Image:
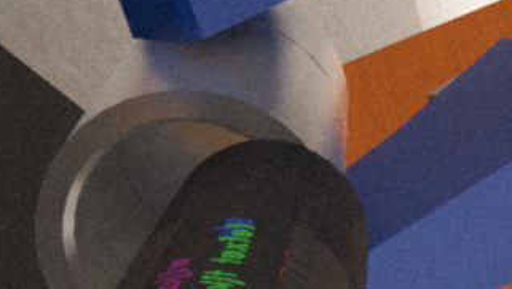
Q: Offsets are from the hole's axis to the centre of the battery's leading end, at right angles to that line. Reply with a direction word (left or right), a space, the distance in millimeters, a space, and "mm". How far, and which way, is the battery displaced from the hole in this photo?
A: right 7.1 mm
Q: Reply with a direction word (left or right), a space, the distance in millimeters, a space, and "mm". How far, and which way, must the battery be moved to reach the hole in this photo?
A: left 7.1 mm
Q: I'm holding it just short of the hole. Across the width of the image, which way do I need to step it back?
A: To the left.
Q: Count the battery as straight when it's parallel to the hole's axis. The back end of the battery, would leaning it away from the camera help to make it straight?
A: Yes
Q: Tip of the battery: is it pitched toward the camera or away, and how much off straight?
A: Away, 7.3°
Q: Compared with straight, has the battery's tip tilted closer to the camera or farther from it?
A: Farther from the camera.
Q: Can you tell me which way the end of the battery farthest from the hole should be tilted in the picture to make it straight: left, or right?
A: Right
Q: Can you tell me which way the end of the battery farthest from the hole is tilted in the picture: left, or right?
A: Left
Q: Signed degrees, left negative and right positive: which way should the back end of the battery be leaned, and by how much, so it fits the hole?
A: +3.8°
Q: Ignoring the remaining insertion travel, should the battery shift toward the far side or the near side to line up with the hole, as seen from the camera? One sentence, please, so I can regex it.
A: It should shift toward the far side.
